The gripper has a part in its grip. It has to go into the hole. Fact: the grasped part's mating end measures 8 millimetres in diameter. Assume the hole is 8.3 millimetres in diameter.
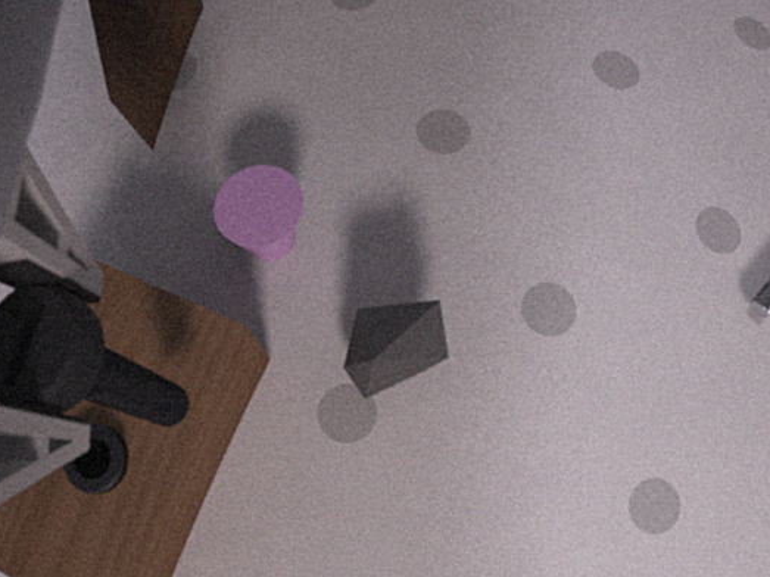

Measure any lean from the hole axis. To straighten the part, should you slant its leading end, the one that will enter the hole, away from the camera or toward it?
away
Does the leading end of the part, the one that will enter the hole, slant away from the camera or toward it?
toward
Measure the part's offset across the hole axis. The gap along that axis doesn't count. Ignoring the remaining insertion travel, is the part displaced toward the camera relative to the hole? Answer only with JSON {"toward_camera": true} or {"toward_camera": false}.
{"toward_camera": true}
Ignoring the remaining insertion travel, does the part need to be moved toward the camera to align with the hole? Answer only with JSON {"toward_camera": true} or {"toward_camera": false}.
{"toward_camera": false}
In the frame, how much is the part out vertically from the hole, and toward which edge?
13 mm, toward the top edge
